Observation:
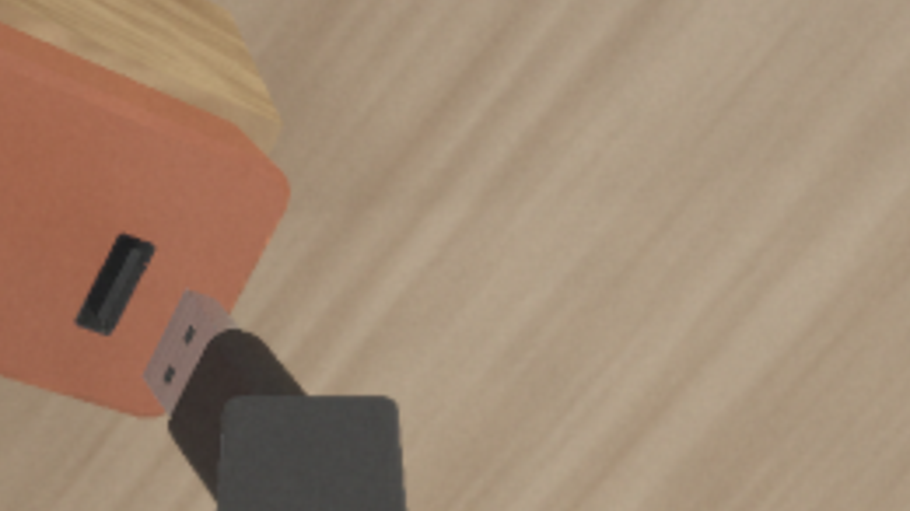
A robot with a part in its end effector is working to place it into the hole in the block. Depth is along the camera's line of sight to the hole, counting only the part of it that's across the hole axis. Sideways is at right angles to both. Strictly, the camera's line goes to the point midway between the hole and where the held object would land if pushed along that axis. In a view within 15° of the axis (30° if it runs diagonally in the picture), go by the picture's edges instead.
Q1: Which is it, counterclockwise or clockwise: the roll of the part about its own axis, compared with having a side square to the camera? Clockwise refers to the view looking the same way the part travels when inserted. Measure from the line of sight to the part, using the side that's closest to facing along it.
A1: counterclockwise

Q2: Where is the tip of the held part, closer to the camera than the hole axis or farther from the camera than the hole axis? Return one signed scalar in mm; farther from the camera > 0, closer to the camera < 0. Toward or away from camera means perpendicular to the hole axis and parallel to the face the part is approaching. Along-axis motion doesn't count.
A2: 4.4

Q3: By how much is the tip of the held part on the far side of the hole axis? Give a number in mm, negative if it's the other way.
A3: 4.4

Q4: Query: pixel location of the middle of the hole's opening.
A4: x=115, y=285

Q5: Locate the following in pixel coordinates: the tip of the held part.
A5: x=178, y=337

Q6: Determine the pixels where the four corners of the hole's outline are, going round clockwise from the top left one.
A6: x=120, y=234, x=154, y=246, x=109, y=334, x=75, y=323

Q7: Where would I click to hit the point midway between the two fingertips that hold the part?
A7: x=311, y=498

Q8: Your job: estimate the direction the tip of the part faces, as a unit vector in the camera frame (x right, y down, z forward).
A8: [-0.42, -0.52, 0.75]

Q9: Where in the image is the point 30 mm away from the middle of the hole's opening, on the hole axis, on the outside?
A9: x=203, y=407

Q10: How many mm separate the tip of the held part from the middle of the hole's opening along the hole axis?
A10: 10.3 mm

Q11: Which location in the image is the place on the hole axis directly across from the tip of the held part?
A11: x=143, y=324

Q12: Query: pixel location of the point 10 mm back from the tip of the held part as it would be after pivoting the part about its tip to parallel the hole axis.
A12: x=209, y=378

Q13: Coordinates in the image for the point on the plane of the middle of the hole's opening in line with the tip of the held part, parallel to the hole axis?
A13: x=149, y=298
